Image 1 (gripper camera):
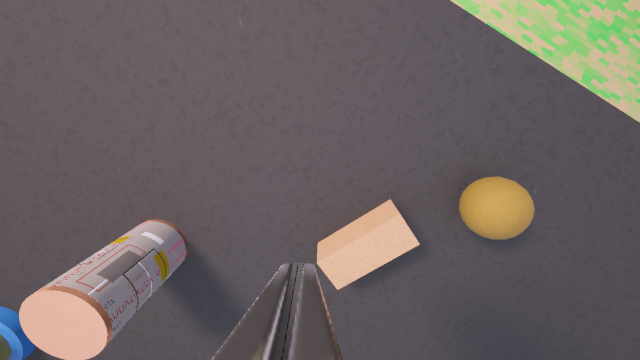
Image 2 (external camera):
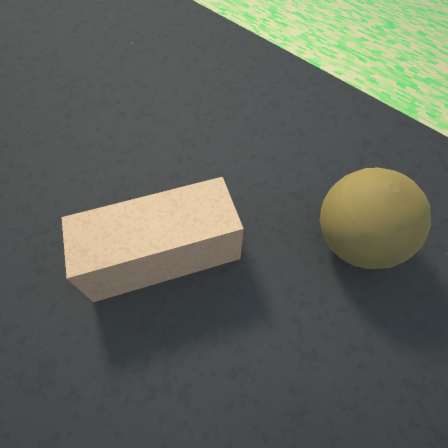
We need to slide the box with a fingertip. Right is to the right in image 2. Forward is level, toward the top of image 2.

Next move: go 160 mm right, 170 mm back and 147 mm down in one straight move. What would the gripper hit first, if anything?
Nothing
